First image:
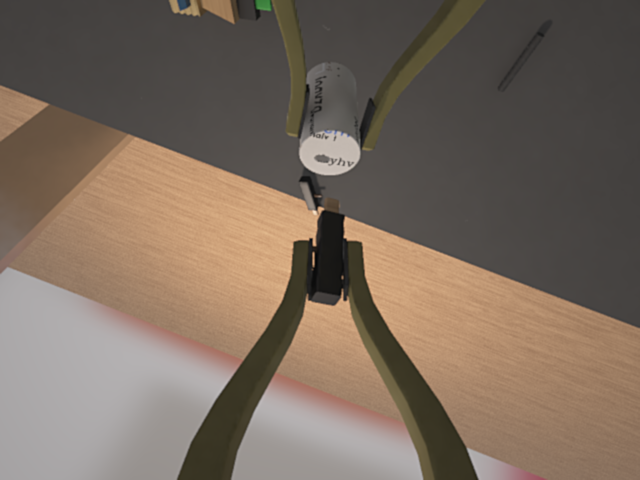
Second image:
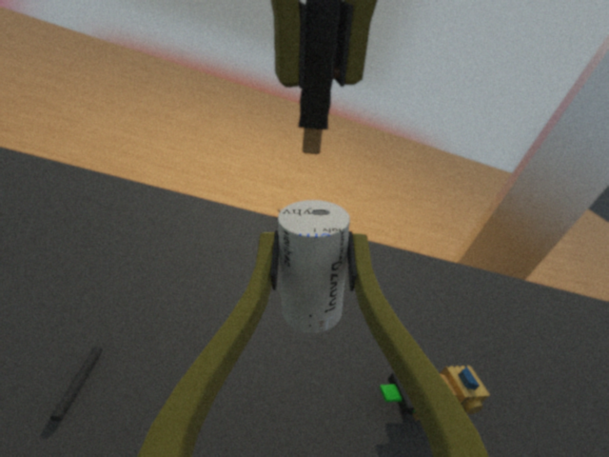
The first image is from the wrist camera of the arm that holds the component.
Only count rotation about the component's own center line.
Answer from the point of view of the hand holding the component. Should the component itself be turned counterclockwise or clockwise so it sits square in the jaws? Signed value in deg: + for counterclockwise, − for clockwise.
15.9

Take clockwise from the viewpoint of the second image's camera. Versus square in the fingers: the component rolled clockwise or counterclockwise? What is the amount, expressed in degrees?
clockwise, 15.9°

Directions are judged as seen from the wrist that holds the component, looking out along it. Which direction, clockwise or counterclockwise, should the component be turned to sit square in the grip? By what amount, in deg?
counterclockwise, 15.9°
